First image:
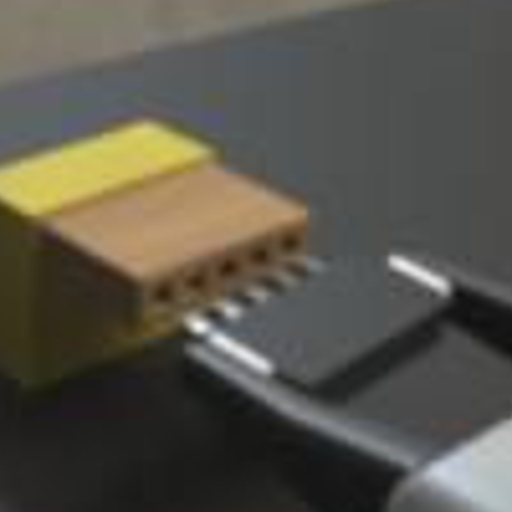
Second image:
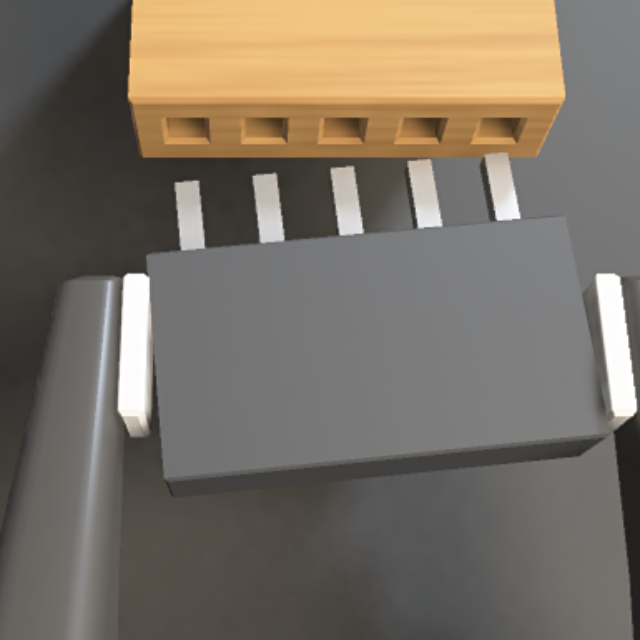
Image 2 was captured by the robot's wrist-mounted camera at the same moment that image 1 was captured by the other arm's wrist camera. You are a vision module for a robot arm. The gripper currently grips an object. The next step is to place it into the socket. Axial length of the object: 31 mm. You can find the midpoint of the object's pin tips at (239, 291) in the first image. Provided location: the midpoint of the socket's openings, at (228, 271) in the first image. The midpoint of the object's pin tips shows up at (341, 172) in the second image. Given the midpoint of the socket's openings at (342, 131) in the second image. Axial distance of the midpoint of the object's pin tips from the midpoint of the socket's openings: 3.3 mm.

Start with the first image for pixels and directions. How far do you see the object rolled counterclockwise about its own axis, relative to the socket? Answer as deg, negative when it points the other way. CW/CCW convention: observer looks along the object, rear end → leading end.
0
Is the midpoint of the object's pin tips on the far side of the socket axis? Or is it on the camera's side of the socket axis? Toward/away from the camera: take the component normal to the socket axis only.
Far side
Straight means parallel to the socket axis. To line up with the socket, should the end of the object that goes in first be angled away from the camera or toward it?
away
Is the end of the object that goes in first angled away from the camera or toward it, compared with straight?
toward
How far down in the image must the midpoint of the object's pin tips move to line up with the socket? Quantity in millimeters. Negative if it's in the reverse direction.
-2
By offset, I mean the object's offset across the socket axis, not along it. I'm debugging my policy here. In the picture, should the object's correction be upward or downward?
Upward
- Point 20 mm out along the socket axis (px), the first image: (307, 314)
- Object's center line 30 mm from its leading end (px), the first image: (371, 359)
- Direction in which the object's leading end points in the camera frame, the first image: [-0.69, -0.38, 0.62]
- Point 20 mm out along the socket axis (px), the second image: (348, 310)
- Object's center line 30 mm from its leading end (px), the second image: (381, 453)
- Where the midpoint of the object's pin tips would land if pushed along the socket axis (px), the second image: (340, 145)
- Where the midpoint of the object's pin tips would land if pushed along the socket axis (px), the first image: (227, 284)
